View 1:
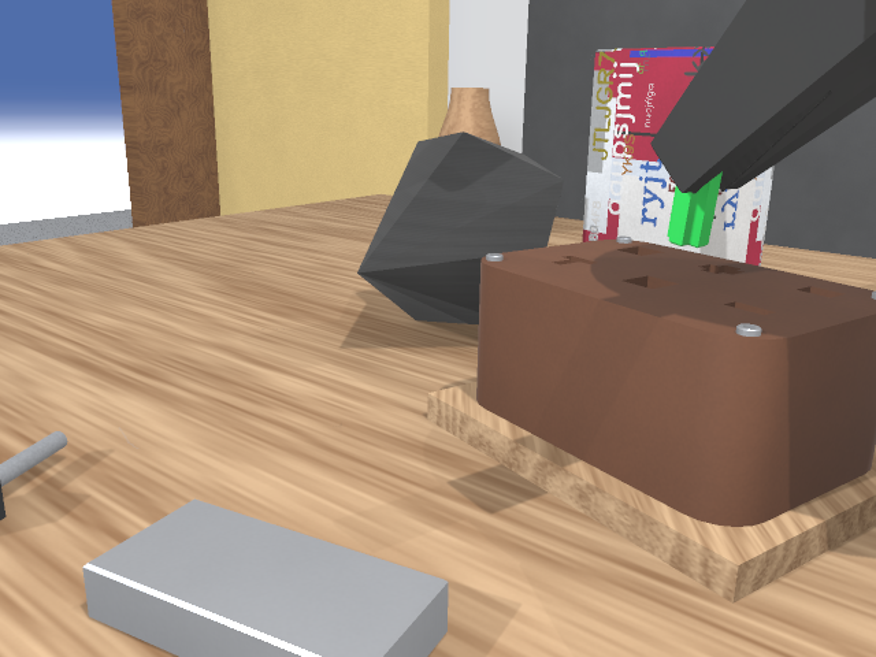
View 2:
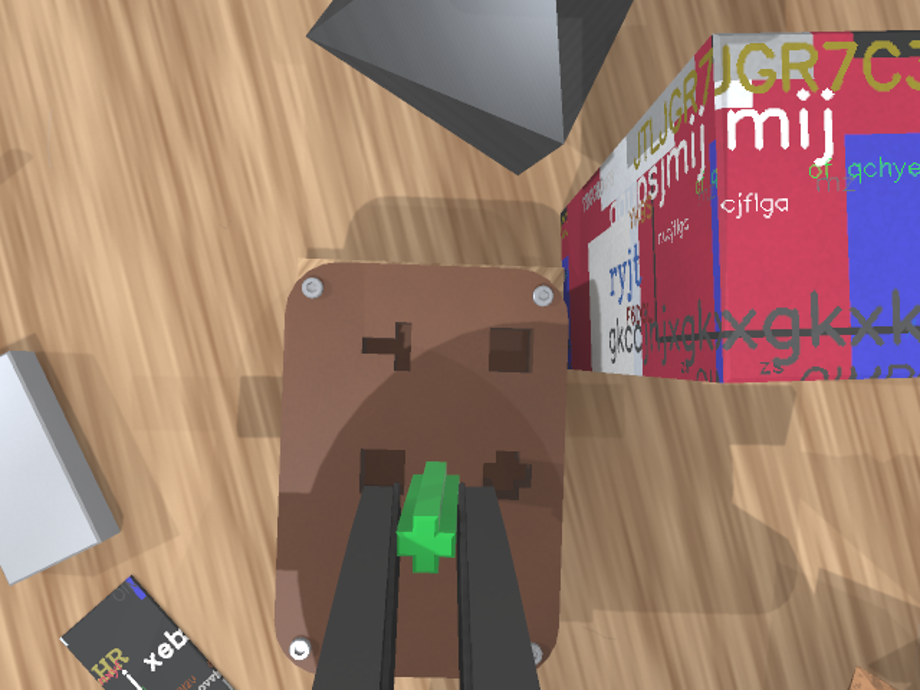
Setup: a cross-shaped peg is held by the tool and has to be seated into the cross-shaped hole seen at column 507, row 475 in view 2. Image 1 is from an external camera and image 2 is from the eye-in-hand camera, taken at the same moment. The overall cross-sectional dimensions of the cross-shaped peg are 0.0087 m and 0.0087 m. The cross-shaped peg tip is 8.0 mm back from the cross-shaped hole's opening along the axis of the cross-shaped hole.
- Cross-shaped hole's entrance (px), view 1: (721,269)
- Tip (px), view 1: (687,242)
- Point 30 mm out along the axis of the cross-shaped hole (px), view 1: (736,141)
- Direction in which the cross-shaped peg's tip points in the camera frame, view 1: [-0.05, 0.91, 0.41]
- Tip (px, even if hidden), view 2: (436,483)
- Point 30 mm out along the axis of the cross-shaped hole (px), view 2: (528,511)
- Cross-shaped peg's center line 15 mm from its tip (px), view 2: (431,512)
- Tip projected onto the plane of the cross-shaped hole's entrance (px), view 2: (436,475)
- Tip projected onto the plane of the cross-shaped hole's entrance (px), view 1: (683,276)
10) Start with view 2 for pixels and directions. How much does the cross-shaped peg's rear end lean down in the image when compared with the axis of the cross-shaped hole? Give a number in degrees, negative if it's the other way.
7
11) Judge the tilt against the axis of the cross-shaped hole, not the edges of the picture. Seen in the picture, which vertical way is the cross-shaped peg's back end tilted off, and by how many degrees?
Down, 7°
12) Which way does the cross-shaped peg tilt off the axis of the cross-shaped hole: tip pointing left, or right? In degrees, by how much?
3 deg right
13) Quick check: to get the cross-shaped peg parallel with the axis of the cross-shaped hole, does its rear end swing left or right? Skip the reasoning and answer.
Right
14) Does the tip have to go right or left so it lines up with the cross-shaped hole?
Right
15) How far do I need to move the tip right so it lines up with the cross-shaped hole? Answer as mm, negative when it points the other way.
14.4
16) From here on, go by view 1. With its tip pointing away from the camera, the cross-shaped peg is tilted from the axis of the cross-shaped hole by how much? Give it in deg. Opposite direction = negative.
7
